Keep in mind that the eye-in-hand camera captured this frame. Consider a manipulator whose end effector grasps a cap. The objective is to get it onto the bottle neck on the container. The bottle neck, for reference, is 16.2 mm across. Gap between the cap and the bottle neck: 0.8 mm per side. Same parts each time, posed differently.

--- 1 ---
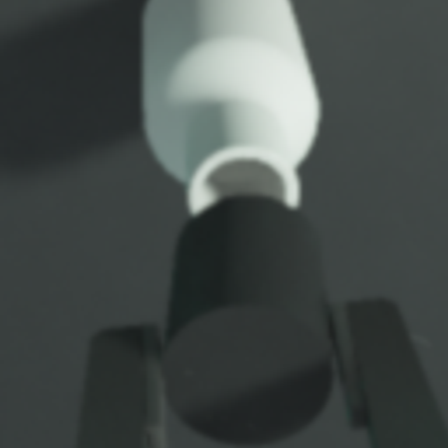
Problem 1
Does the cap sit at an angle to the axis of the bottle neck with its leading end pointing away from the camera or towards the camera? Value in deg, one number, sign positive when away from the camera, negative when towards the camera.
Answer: 3

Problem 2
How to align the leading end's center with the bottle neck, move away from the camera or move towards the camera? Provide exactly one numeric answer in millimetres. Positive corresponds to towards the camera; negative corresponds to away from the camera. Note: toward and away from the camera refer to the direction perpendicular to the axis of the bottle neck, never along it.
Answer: 2.1

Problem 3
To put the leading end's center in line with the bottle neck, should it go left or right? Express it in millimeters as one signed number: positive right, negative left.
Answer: 0.5

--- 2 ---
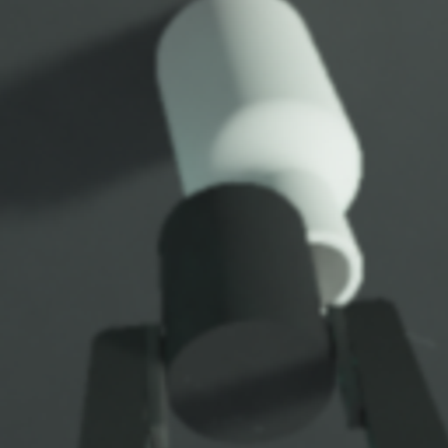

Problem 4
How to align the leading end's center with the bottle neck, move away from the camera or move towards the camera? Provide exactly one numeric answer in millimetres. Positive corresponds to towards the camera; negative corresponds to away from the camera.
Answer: -11.3

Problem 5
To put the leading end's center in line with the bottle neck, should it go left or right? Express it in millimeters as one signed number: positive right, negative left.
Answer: 8.5

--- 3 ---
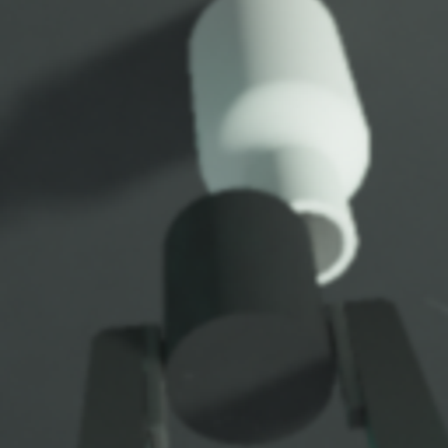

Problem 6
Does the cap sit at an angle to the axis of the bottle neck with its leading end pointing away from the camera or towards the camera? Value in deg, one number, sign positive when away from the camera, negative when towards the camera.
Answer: 2

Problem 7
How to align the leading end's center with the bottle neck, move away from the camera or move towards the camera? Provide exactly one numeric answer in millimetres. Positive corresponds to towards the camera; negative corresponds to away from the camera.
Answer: -10.5

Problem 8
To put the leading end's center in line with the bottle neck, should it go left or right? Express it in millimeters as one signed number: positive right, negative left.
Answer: 9.3

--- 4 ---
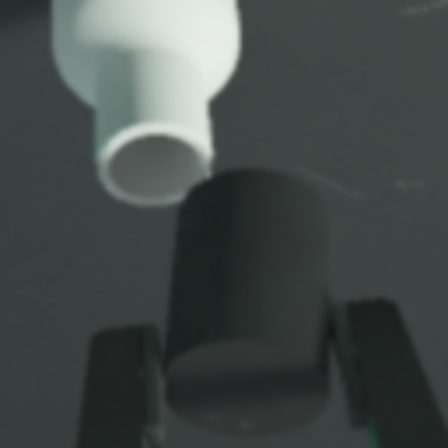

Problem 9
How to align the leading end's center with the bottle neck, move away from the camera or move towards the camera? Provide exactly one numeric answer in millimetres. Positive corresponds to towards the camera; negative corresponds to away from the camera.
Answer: 1.9

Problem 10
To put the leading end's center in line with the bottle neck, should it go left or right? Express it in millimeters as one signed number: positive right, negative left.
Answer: -12.8

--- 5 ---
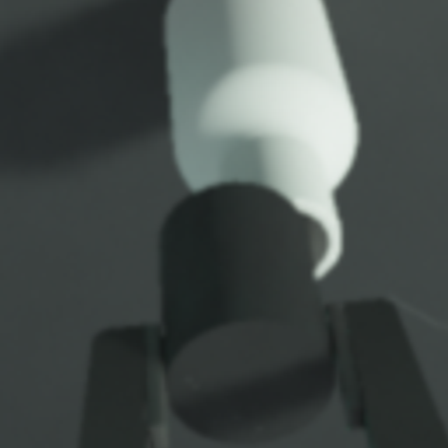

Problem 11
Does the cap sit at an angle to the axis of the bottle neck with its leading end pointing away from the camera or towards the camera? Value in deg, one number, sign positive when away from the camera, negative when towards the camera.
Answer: 0

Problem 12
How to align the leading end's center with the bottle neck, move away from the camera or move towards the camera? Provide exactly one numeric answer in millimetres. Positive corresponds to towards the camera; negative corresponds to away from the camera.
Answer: -3.5

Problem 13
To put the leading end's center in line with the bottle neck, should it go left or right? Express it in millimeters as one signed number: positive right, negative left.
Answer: 6.8

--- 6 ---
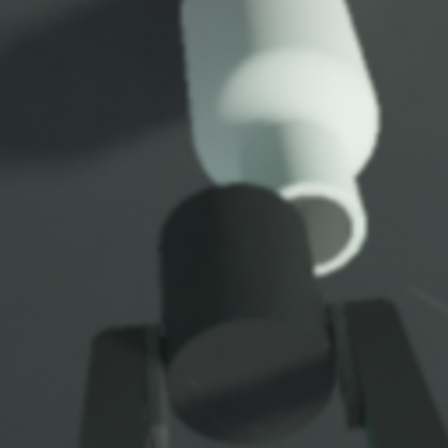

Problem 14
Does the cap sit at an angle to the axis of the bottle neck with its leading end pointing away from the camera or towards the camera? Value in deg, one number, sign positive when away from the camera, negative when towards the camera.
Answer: 1

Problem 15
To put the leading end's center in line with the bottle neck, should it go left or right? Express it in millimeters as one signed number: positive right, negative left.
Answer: 10.3
